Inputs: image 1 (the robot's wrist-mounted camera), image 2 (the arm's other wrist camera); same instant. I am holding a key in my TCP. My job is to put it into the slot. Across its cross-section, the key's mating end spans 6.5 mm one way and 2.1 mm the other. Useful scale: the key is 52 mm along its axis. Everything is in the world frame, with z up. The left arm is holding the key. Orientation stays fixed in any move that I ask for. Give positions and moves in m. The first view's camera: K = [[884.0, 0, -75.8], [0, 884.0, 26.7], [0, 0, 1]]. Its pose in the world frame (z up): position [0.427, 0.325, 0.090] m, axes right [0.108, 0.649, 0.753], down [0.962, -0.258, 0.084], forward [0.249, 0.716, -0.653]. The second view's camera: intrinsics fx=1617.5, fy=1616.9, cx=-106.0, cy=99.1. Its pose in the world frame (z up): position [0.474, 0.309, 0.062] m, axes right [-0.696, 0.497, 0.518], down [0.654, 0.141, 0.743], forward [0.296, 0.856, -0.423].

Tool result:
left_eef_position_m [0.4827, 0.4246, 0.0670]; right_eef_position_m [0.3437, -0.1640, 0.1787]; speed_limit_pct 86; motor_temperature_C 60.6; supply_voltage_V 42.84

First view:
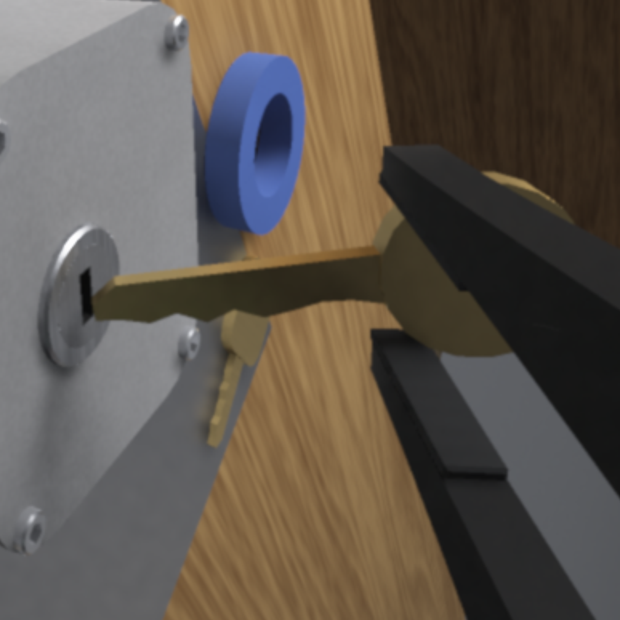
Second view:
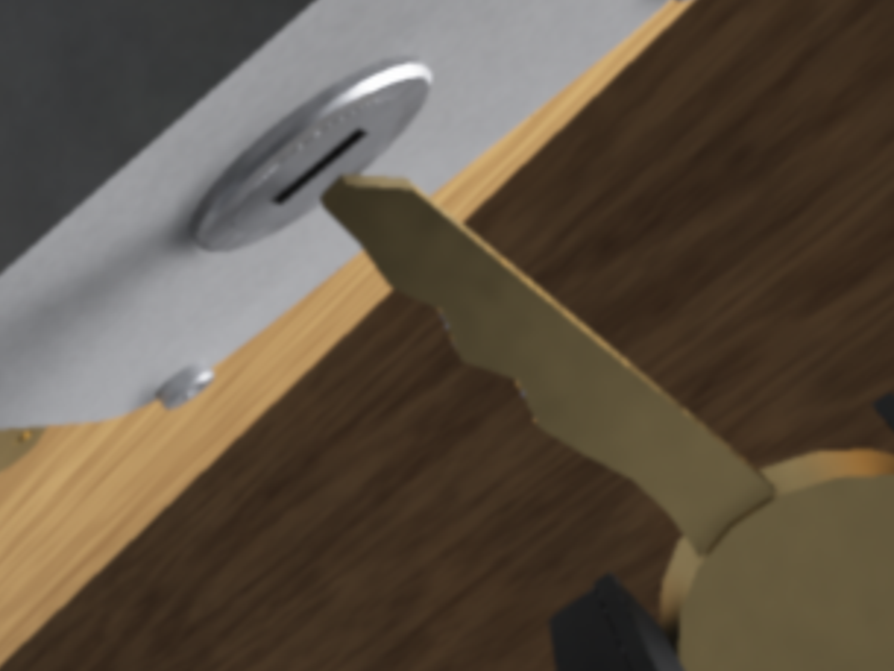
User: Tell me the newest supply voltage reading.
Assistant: 42.84 V
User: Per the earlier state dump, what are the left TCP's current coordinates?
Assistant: [0.4827, 0.4246, 0.0670]
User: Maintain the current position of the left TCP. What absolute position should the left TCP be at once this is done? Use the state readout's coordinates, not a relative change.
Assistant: [0.4827, 0.4246, 0.0670]
